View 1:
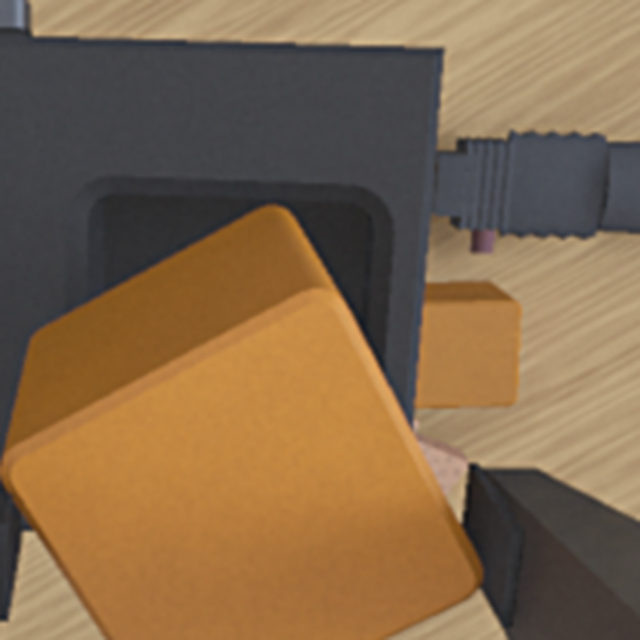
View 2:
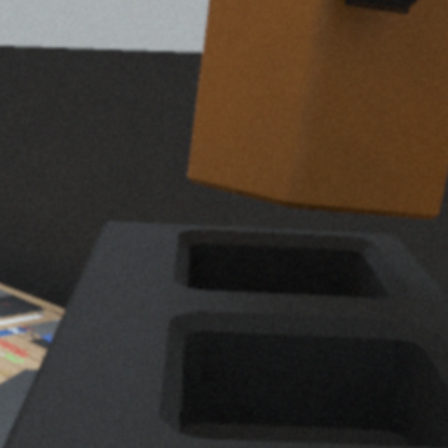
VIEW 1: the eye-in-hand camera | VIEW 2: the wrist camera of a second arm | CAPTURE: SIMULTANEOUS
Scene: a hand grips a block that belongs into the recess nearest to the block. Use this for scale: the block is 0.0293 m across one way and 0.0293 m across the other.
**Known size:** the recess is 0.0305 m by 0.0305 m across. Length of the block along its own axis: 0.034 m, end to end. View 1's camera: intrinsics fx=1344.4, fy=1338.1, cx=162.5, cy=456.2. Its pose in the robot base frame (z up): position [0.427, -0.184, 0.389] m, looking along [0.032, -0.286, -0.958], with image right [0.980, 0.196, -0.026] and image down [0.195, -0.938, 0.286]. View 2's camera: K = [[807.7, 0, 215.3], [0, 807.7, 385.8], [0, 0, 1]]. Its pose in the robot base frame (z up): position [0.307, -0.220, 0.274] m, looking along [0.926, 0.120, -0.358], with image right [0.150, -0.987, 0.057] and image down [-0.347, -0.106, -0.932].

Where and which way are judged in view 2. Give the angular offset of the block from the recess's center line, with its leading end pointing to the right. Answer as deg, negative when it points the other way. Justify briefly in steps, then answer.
Leading end at (309, 200)
20 mm back along its center line: (331, 63)
If it were straight, that would be at (322, 62)
The difference has a component of 9.4 px to the right
At about 6.88 px/mm, that's 9.4 / 6.88 = 1.4 mm
Its tail end leans asin(1.4 / 20) = 4° that way, so its leading end points to the left
So: -4
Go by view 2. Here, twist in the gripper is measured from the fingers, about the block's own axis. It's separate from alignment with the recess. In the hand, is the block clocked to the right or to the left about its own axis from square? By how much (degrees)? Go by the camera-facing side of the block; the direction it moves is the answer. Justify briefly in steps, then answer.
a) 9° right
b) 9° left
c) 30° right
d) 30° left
Across its leading end, its midline runs from (235, 194) to (374, 206)
Square in the fingers, that would run from (221, 188) to (395, 212)
So it's rolled about 30° to the right
So: c
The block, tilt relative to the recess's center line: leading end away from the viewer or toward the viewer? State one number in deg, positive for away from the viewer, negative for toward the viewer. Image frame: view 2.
-8
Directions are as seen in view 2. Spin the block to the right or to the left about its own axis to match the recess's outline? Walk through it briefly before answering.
Across its leading end, its midline runs from (235, 194) to (374, 206)
Matched to the recess, that would run from (221, 188) to (395, 212)
So it's rolled about 30° to the right
So: Left
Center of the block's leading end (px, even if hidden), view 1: (218, 391)
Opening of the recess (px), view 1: (223, 342)
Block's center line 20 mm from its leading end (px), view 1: (233, 463)
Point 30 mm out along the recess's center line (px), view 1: (205, 410)
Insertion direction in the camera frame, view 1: [0.10, -0.28, 0.96]
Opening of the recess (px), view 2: (283, 259)
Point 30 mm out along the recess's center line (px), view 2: (302, 57)
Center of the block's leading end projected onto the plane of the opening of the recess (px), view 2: (303, 260)
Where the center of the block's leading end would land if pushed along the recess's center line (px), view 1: (223, 370)
